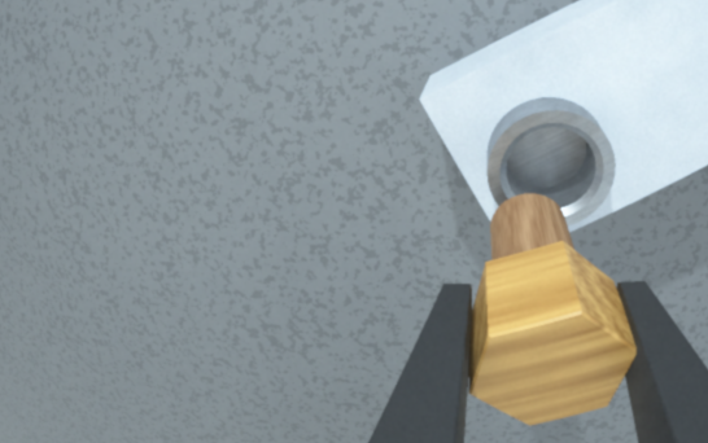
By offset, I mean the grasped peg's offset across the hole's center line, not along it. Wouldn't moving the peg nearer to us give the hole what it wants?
Yes

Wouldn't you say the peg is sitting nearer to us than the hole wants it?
No

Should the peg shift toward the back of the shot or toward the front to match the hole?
Toward the front

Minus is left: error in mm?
-10 mm

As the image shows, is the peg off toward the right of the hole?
No

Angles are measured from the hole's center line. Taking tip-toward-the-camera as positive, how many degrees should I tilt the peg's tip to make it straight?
-2 degrees

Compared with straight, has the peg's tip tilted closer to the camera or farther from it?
Closer to the camera.

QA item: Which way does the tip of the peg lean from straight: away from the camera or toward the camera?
The tip leans 2° toward the camera.
